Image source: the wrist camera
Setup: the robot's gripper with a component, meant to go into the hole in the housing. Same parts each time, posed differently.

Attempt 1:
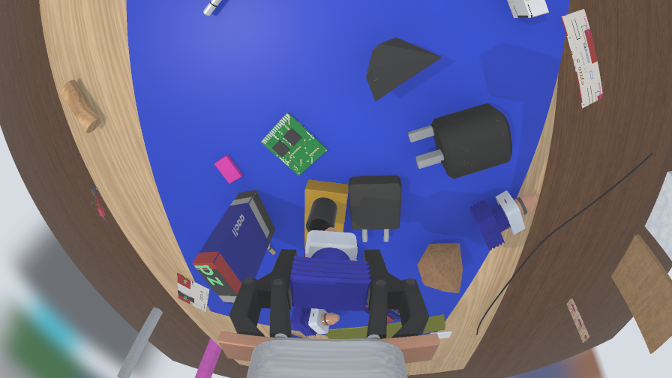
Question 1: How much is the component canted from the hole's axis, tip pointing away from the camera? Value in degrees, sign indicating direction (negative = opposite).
9
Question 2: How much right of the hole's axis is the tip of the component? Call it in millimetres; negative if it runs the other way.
8
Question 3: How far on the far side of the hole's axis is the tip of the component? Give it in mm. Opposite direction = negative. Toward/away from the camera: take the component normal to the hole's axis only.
-7
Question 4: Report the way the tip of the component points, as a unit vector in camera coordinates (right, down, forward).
[0.00, -0.42, 0.91]

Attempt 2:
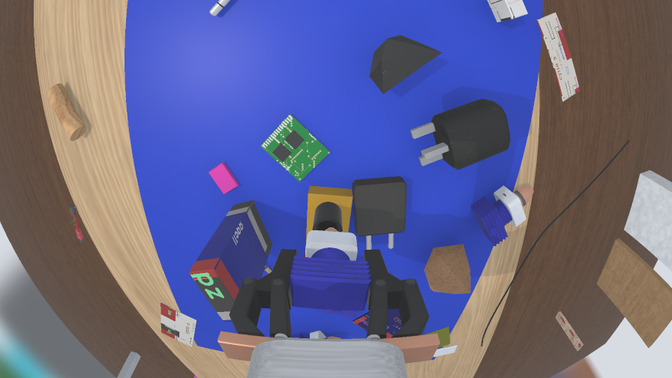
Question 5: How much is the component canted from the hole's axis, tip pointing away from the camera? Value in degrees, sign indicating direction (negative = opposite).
-1
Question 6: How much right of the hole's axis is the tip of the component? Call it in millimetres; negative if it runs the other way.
2
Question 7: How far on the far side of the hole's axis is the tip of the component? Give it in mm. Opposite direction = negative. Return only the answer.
0
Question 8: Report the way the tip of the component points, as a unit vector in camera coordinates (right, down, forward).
[0.00, -0.42, 0.91]

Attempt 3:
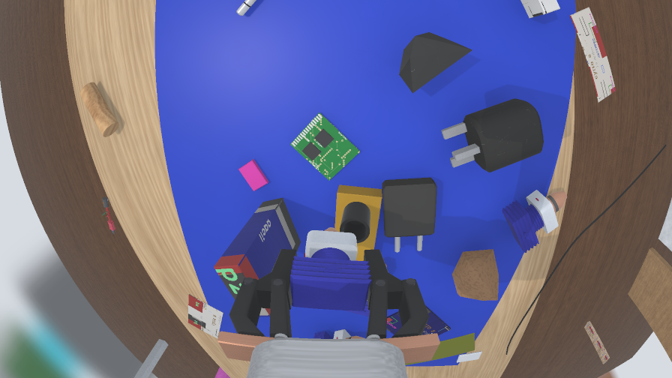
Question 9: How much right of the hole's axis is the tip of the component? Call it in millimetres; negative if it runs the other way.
-16
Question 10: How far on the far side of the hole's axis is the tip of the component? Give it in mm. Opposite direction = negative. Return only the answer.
3
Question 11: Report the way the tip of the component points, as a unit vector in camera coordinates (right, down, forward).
[0.00, -0.42, 0.91]

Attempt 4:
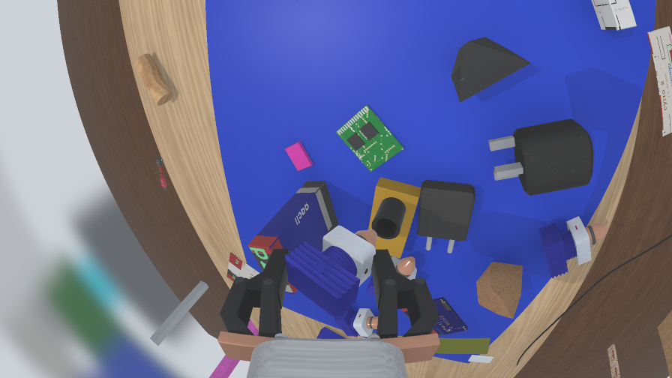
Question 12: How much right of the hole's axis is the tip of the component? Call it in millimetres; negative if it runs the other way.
-6
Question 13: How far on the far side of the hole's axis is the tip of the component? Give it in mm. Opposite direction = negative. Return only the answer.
-2
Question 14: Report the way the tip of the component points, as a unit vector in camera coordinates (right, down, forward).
[0.65, -0.40, 0.65]

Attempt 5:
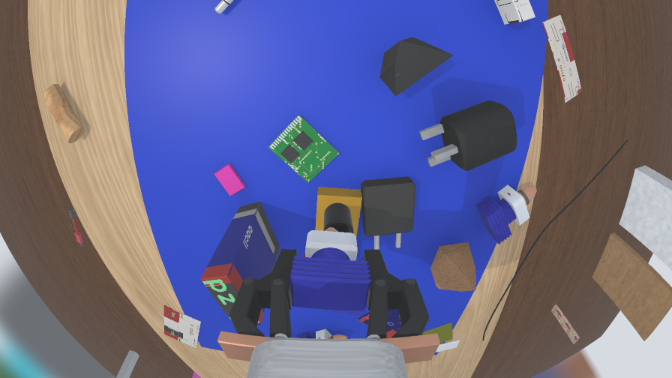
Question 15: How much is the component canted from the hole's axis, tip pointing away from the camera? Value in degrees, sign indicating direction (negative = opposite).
0
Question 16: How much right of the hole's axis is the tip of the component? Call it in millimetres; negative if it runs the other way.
-5
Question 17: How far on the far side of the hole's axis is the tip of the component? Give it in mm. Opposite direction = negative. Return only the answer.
-1
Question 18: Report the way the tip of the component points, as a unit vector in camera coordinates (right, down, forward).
[0.00, -0.42, 0.91]

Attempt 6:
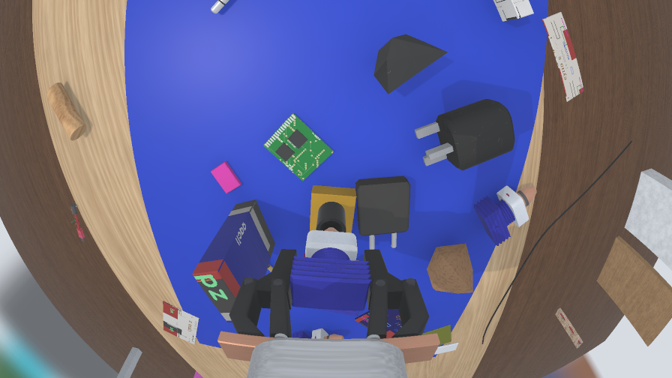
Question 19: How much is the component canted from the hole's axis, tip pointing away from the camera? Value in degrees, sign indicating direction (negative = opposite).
0
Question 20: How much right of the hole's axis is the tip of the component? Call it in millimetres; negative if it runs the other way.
0
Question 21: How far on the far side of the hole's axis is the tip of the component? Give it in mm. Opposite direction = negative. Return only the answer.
0
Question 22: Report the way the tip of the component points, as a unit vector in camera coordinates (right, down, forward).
[0.00, -0.42, 0.91]

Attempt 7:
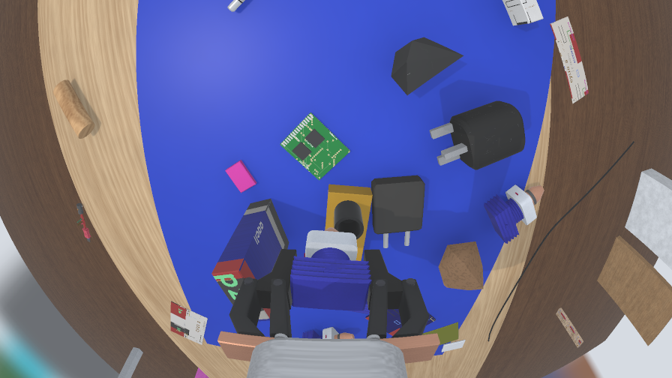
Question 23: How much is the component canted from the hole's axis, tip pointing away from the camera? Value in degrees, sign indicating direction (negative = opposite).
0
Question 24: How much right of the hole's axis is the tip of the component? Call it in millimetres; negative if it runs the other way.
-12
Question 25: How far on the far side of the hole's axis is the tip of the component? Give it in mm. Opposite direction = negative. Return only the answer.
-1
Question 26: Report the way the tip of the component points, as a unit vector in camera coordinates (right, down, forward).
[0.00, -0.42, 0.91]

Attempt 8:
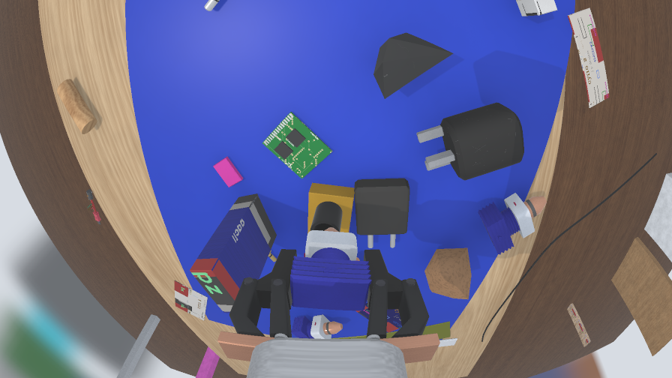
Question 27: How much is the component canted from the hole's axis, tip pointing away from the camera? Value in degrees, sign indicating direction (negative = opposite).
7
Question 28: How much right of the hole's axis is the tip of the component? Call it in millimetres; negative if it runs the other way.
4
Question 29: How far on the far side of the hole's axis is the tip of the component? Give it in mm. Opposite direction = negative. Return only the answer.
-3
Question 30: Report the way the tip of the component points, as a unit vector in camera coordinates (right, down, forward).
[0.00, -0.42, 0.91]
